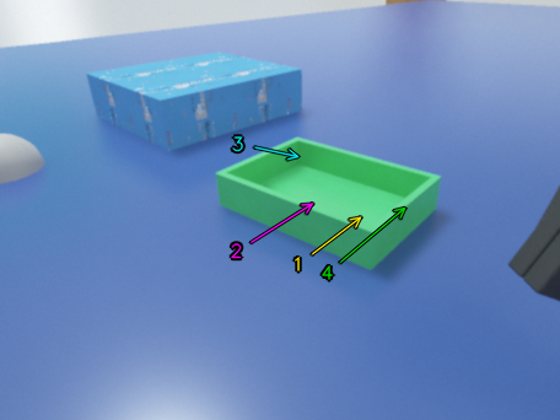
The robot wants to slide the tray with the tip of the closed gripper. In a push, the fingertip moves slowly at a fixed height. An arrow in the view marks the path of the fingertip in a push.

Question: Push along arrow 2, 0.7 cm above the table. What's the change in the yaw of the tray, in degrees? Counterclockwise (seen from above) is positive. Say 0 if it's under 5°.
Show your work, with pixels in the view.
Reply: The push goes from (250, 242) to (312, 204).
In the view, it goes mostly right.
The center of mass is at (326, 196).
The push's line passes through the center of mass.
Pushing right, through the center of mass, slides it with almost no turn.
Answer: 0
